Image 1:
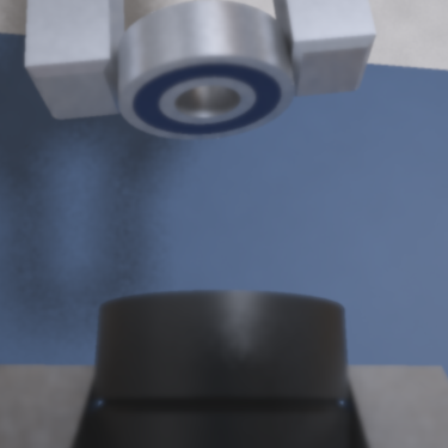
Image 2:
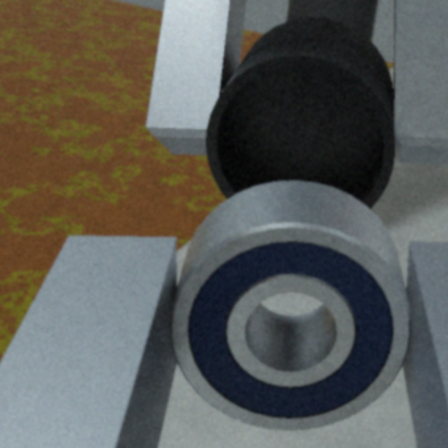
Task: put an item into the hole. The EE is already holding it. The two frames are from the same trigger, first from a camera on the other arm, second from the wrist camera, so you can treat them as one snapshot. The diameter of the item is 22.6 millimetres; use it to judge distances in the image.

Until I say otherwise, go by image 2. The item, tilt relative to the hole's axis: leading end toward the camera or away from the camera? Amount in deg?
1.5° toward
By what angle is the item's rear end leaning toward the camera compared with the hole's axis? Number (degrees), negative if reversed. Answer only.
-1.5
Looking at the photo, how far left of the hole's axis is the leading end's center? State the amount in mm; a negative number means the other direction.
-2.8
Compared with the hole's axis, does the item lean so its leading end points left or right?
Left
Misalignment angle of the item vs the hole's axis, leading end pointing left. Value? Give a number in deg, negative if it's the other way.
6.5
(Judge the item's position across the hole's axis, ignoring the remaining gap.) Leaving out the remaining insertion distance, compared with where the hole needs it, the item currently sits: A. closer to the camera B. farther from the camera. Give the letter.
B
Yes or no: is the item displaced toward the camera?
No
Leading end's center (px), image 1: [207, 102]
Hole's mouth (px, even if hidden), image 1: [222, 311]
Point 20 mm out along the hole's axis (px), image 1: [224, 140]
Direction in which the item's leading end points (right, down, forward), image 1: [0.11, 0.89, -0.44]
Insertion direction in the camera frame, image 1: [0.00, 0.92, -0.40]
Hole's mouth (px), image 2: [299, 147]
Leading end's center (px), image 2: [292, 279]
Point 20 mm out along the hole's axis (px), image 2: [279, 219]
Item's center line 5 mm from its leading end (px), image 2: [291, 311]
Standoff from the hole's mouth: 26.5 mm
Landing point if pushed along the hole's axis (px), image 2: [315, 169]
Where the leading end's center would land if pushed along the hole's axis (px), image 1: [202, 315]
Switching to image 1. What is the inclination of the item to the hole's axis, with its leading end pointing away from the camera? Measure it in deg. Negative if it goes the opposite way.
-3.0
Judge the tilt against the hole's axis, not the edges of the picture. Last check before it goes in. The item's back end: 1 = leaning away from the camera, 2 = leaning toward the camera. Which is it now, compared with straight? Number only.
1
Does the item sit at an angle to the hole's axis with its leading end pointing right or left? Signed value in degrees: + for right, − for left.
6.0
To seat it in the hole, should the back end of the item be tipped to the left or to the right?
right
